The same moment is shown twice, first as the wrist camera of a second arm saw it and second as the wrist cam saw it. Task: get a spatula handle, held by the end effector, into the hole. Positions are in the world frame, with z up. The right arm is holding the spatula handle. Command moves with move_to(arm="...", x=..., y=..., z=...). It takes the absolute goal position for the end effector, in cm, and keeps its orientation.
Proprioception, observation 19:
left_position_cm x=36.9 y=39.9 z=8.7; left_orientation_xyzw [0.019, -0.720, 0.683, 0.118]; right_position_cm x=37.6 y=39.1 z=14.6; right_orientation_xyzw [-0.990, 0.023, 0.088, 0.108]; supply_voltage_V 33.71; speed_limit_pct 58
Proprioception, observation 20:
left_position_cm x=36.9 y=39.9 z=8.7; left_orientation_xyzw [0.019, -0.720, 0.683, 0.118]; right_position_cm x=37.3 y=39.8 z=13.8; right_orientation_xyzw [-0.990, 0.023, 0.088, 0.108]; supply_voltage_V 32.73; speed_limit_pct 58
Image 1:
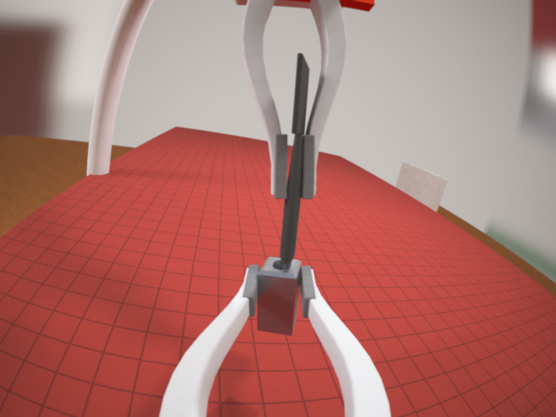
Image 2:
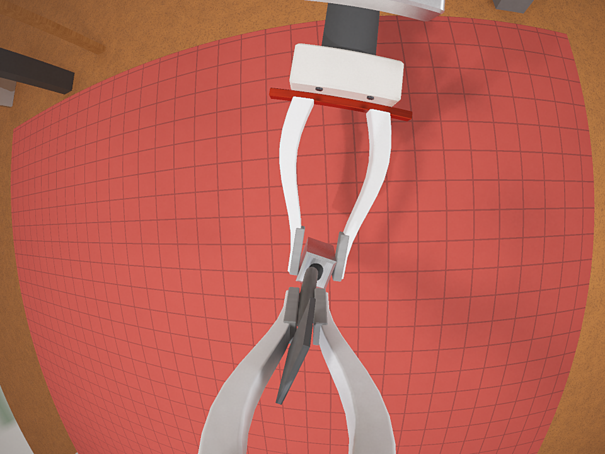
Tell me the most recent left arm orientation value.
[0.019, -0.720, 0.683, 0.118]
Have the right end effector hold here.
move_to(arm="right", x=37.3, y=39.8, z=13.8)
